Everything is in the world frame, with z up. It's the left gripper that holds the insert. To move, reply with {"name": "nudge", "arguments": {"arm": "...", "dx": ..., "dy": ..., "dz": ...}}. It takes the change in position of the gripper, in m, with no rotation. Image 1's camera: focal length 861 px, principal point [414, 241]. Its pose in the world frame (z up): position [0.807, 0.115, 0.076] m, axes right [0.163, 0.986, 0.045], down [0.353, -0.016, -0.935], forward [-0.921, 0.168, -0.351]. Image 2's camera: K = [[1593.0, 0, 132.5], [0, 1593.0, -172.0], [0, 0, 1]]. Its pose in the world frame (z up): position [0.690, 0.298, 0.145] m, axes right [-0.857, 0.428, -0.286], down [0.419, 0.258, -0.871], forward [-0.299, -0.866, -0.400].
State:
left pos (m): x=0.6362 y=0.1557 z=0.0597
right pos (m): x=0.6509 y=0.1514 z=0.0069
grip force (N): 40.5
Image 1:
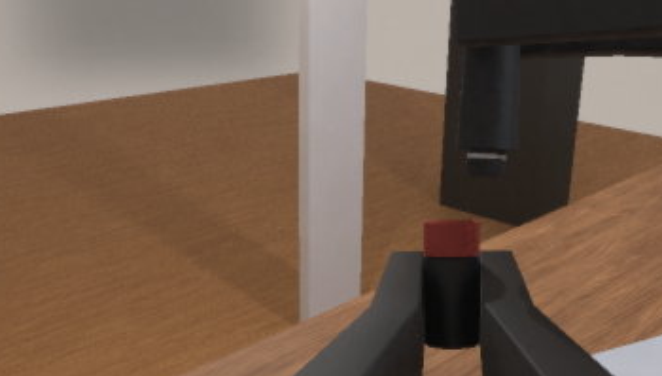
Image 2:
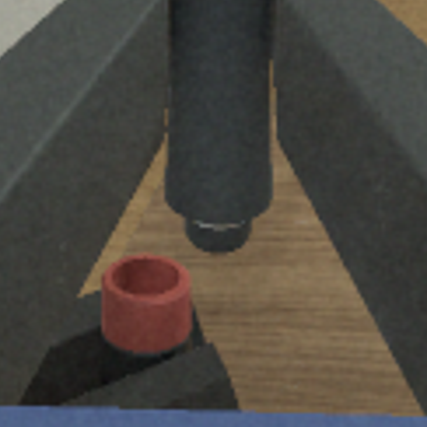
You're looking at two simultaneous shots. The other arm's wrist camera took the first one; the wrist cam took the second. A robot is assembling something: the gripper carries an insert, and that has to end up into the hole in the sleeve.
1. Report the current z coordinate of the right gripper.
0.0069
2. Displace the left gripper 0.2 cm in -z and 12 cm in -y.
{"name": "nudge", "arguments": {"arm": "left", "dx": 0.0000, "dy": -0.1200, "dz": -0.0020}}
